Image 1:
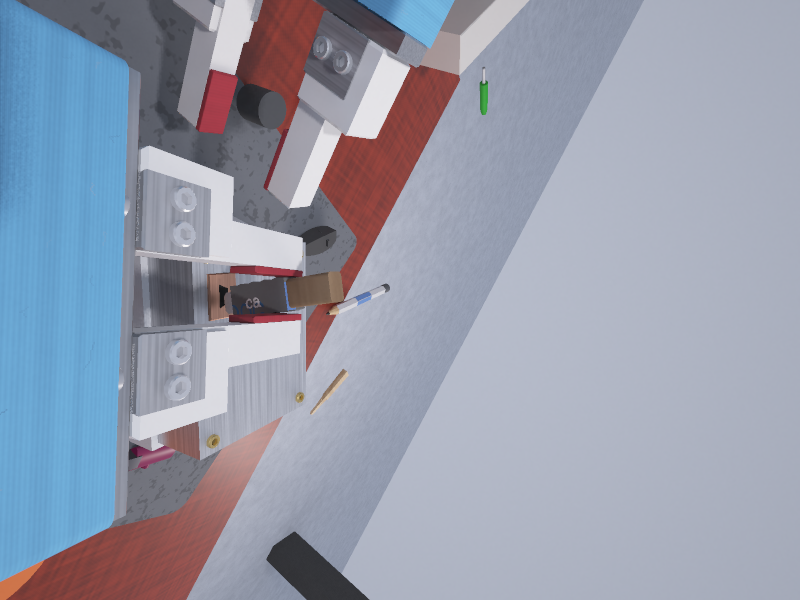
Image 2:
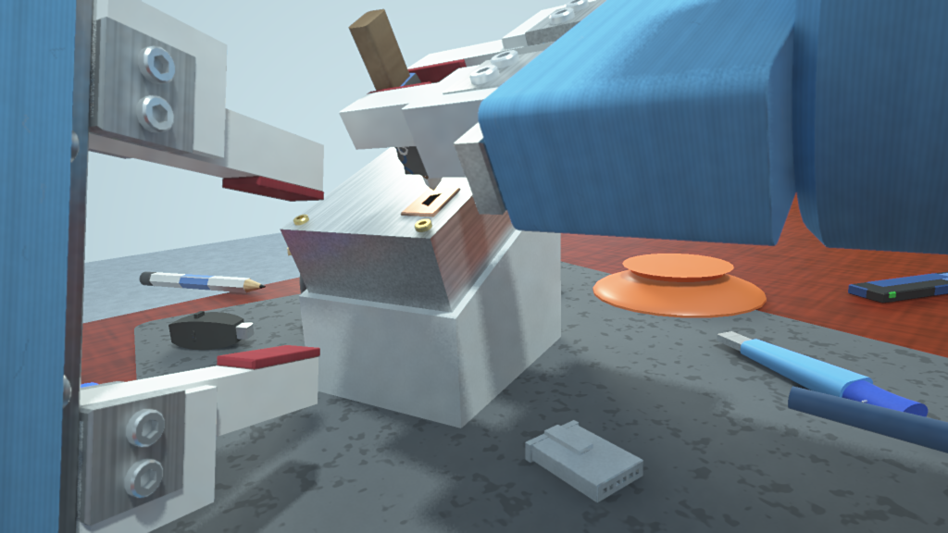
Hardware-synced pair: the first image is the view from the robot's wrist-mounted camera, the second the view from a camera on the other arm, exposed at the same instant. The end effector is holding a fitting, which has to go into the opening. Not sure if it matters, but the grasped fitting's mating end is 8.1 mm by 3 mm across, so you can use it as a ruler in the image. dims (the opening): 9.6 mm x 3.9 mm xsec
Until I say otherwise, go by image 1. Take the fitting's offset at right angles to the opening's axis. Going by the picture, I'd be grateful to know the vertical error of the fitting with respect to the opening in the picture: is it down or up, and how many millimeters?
Down, 2.7 mm
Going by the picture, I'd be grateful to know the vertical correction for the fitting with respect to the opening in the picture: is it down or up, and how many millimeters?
Up, 2.7 mm
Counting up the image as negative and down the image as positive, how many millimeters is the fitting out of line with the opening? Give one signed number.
+2.7 mm
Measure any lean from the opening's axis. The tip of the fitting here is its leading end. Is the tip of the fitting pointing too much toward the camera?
No
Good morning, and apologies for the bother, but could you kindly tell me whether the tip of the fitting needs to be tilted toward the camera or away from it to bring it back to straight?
Toward
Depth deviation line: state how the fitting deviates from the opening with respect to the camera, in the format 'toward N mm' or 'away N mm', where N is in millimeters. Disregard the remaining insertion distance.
toward 0.9 mm
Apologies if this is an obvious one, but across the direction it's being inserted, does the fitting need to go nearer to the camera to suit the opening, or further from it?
further
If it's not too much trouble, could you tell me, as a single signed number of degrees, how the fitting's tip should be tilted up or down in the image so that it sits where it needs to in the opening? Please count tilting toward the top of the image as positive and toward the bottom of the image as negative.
+11°
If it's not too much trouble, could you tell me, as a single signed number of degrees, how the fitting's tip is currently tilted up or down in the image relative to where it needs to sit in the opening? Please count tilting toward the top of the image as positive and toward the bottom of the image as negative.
-11°
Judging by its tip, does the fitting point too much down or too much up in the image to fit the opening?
down
